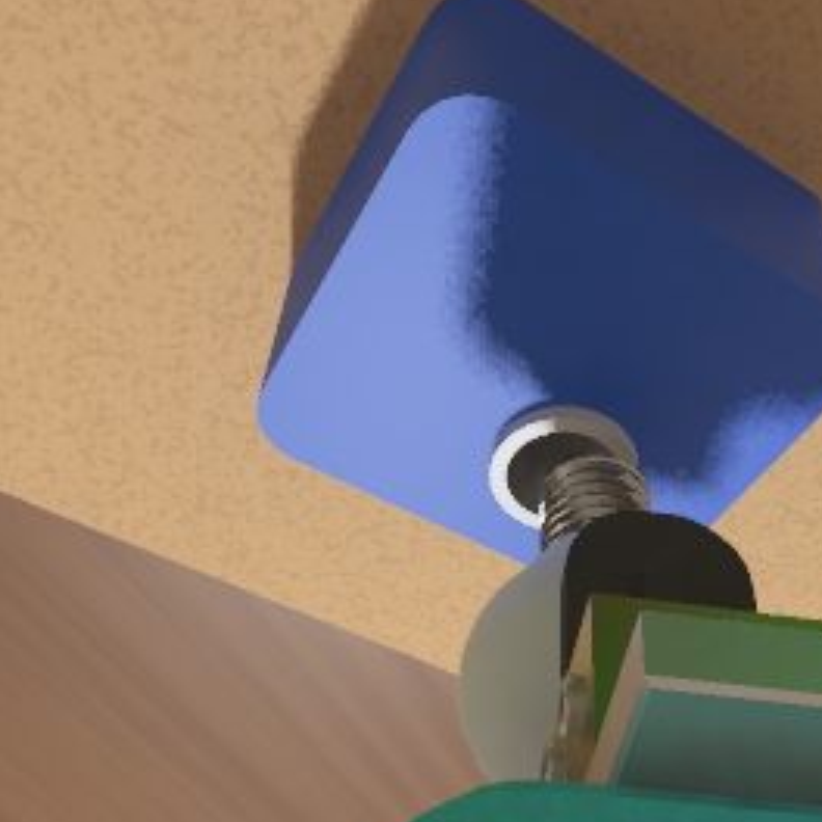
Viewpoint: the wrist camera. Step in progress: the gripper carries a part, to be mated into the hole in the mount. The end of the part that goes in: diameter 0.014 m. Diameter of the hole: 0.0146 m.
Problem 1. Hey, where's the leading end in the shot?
(595, 494)

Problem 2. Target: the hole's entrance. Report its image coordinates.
(563, 477)

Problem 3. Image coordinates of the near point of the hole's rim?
(562, 432)

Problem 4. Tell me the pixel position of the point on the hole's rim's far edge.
(564, 520)

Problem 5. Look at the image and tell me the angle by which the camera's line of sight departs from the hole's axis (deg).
40°

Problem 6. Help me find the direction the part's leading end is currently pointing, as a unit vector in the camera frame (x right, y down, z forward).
[0.01, -0.74, 0.67]

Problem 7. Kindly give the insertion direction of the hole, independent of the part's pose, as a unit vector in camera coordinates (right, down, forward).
[0.01, -0.75, 0.66]

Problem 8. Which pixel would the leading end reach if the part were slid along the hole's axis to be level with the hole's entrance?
(594, 478)

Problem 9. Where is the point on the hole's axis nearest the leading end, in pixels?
(563, 493)

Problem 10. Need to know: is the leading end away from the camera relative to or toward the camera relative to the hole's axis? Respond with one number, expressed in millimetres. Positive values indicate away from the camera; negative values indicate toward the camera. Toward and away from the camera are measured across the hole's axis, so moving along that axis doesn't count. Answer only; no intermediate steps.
0.3

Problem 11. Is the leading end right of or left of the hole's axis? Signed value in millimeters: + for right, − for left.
4.0

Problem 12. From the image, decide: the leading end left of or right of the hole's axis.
right

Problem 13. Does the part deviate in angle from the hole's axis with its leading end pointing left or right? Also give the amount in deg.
0°

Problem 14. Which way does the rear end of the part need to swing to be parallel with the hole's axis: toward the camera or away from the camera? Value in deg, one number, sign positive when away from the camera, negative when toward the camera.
0
